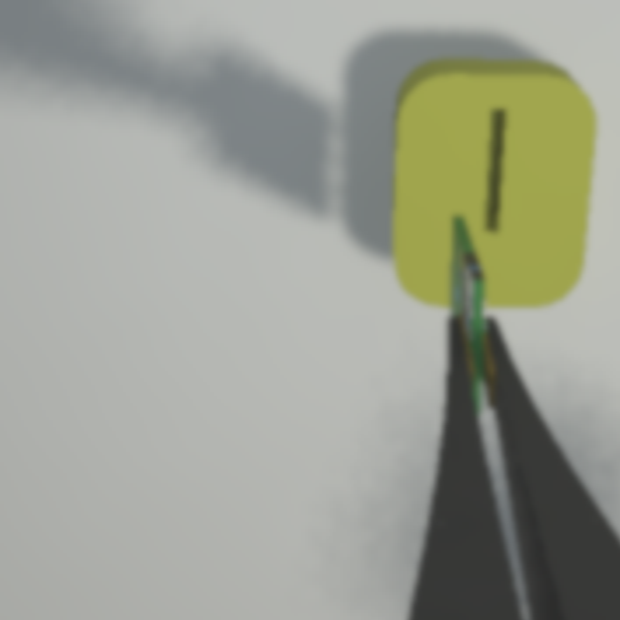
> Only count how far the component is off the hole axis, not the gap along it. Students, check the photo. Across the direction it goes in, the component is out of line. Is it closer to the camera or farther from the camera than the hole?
Farther
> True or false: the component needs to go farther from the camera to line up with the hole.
False
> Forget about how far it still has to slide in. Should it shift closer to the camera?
Yes
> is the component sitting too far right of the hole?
no
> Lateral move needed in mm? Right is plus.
12 mm
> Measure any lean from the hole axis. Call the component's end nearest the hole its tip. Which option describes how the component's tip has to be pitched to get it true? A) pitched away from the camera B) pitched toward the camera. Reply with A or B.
B
